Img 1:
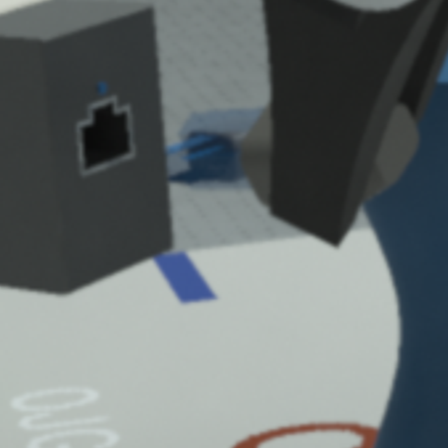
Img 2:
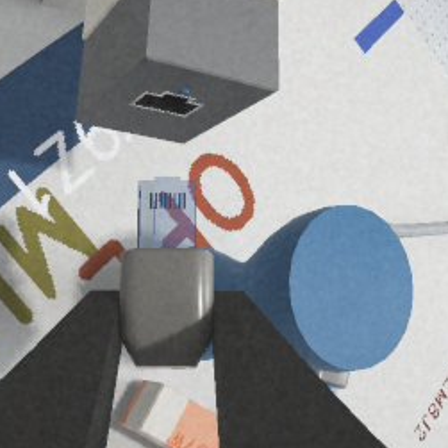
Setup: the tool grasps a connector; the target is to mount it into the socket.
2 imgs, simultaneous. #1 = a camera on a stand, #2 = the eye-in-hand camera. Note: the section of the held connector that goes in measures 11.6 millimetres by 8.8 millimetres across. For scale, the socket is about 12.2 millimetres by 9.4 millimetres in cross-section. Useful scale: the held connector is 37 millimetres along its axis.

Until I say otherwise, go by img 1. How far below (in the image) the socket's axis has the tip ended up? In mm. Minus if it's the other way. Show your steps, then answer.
Tip at (198, 150), socket at (105, 140)
Gap along the axis ≈ 17.3 mm
Pushed straight in, it lands at (112, 141)
Its miss has a component of 0.8 px down in the image
Scale that way ≈ 6.23 px/mm
Offset = 0.8 / 6.23 = 0.1 mm
Answer: 0.1

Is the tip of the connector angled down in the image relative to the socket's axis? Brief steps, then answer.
Tip at (198, 150)
30 mm back along its center line: (354, 145)
If it were straight, that would be at (357, 165)
The difference has a component of 19.8 px up in the image
At about 6.67 px/mm, that's 19.8 / 6.67 = 3.0 mm
Its rear end leans asin(3.0 / 30) = 6° that way, so its tip points down in the image
Answer: yes

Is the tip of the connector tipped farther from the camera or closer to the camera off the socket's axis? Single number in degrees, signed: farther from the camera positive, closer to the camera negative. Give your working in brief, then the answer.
If it were straight, the connector would be seen about 53° from end-on
It's seen about 52° from end-on
Its rear end leans 53 - 52 = 1° closer to the camera, so its tip points farther from the camera
Answer: 1

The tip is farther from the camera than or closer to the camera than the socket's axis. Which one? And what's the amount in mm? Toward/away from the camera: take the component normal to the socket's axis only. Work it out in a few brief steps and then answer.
Img 1: tip at (198, 150), socket at (105, 140)
Img 2: tip at (167, 185), socket at (166, 104)
Let g be the gap along the axis, d the offset away from img 1's camera, and s the offset downward in img 1
s ≈ 0.1 mm
In img 1 it looks 14.6 mm out along the axis: 0.78 g + 0.62 d = 14.6
In img 2 it looks 1.3 mm across the axis (right is positive): 0.76 d - 0.65 s = 1.3
Solving: g = 17.3 mm, d = 1.8 mm
Answer: farther, 1.8 mm

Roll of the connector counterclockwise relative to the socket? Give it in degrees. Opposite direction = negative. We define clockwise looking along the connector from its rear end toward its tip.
27

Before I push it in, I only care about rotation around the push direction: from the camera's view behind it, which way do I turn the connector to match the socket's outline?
Clockwise

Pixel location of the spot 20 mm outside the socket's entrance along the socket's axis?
(205, 149)

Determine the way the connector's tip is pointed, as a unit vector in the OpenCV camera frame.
[-0.77, -0.04, 0.63]

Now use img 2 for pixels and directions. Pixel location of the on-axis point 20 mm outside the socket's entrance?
(160, 196)

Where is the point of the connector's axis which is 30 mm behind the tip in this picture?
(166, 329)

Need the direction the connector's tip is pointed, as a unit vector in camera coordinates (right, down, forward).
[0.00, -0.94, 0.34]

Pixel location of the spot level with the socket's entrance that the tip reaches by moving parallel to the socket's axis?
(171, 107)

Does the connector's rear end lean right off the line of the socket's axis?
yes

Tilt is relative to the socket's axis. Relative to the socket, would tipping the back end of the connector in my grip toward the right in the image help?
No

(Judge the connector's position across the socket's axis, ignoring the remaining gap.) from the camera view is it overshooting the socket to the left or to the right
to the right

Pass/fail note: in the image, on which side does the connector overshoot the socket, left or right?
Right
